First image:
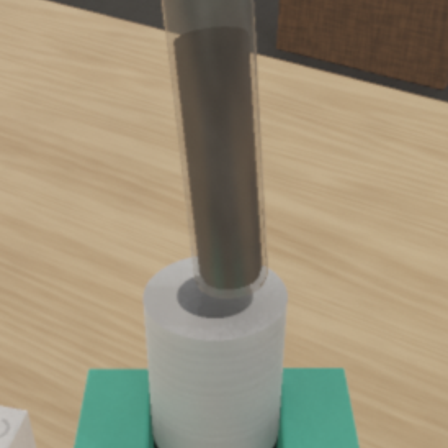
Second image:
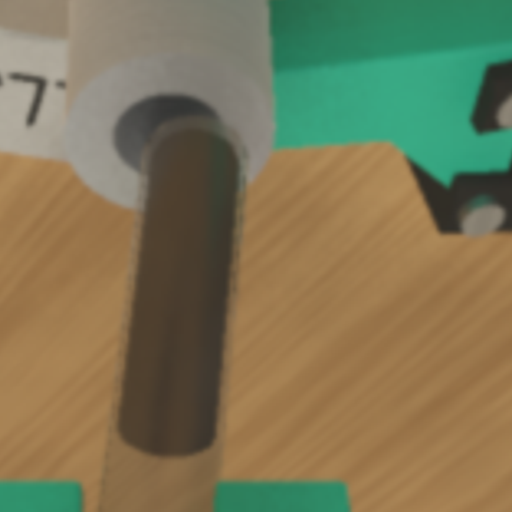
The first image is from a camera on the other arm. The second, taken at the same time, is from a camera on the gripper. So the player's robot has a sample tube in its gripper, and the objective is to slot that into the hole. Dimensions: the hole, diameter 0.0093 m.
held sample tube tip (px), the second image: (196, 150)
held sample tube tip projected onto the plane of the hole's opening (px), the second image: (196, 120)
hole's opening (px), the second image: (168, 137)

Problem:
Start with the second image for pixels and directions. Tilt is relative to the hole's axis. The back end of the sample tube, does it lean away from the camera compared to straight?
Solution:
Yes

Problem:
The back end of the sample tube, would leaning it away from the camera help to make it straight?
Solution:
No
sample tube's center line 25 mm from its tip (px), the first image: (212, 58)
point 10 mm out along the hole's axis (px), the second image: (169, 225)
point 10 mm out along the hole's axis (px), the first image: (214, 222)
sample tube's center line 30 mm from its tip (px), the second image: (162, 466)

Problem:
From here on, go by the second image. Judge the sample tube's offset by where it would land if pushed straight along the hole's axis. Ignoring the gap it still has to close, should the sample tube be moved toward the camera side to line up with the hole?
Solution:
No
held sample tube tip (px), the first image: (231, 281)

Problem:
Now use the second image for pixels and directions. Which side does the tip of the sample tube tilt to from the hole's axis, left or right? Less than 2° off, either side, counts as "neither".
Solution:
right

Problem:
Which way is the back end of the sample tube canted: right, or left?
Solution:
It's canted left.
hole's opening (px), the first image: (215, 294)
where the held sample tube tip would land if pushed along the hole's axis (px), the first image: (231, 305)
